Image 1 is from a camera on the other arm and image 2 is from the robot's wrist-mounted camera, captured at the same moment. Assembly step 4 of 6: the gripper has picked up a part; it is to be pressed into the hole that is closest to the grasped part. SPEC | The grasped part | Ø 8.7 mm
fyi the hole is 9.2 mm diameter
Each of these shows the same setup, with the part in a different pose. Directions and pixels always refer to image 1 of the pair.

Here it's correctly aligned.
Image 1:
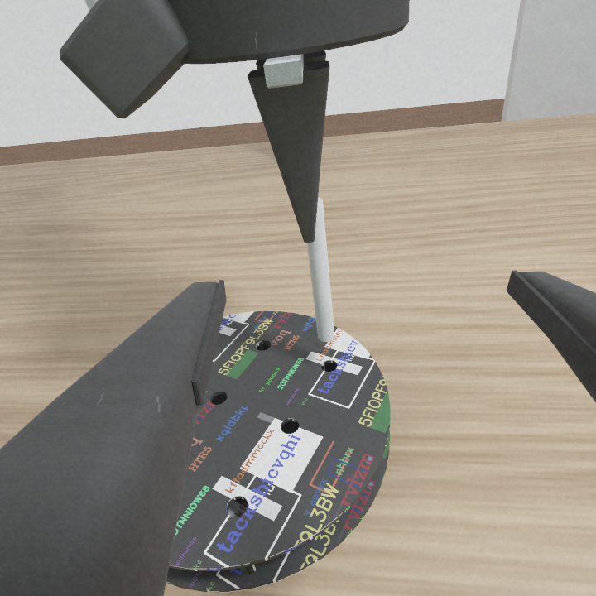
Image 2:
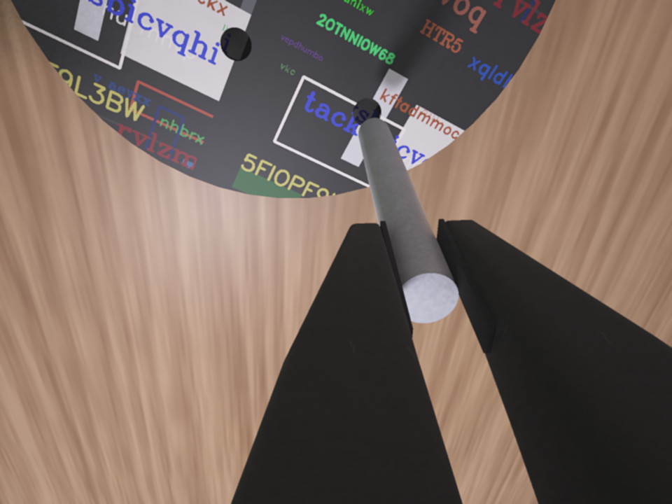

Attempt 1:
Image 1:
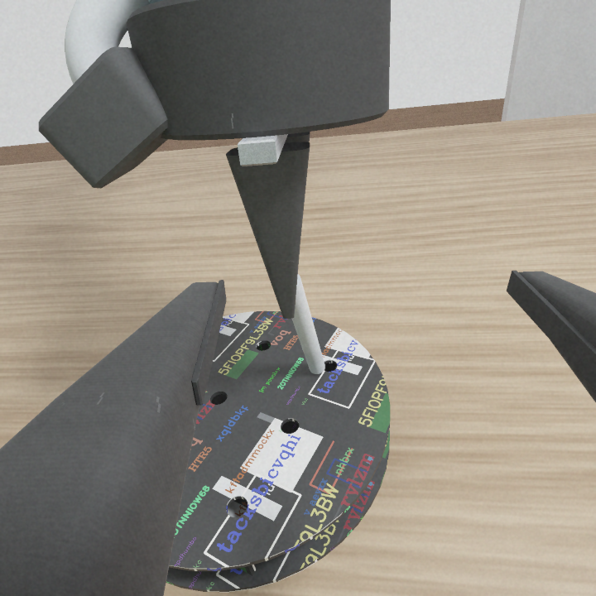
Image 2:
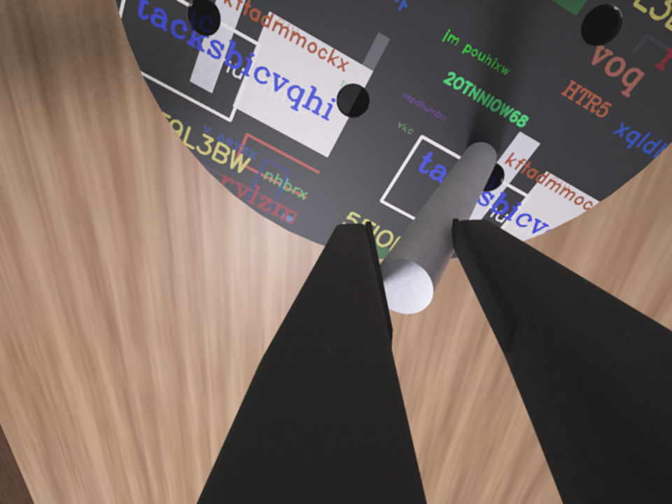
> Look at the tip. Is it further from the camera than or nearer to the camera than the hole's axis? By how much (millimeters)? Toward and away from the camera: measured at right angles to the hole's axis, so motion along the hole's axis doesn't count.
Nearer, 3.3 mm
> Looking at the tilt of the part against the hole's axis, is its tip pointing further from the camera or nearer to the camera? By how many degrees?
Further, 17 deg
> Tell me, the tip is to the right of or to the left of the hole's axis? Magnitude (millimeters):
Left, 6.7 mm
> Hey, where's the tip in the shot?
(317, 366)
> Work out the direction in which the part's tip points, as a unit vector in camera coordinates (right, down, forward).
[0.18, 0.58, 0.79]

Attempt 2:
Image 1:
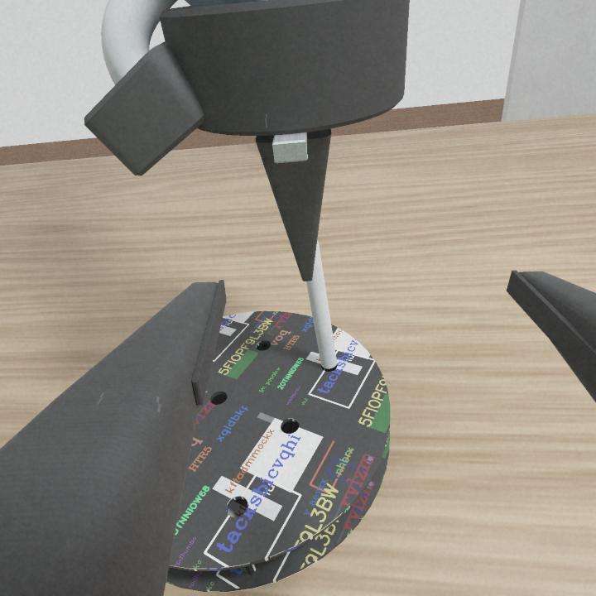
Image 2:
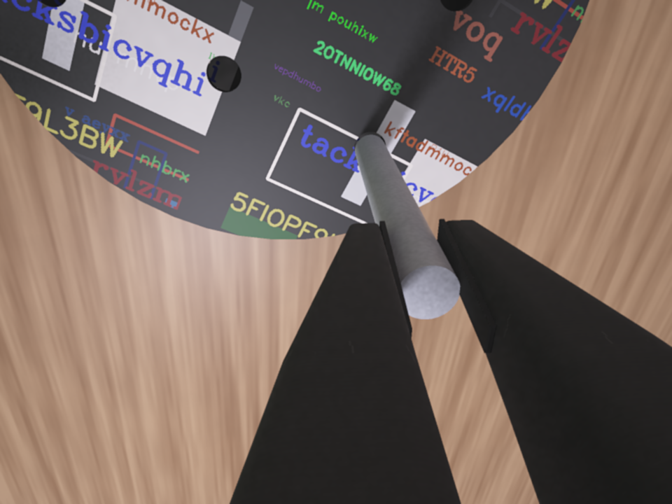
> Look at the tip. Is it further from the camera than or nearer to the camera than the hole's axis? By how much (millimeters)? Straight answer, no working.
Nearer, 0.2 mm
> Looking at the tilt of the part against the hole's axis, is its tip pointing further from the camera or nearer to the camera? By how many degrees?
Nearer, 1 deg
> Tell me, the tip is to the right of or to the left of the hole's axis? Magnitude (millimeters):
0.0 mm
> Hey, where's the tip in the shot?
(329, 363)
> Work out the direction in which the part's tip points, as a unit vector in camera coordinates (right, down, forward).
[0.16, 0.80, 0.58]
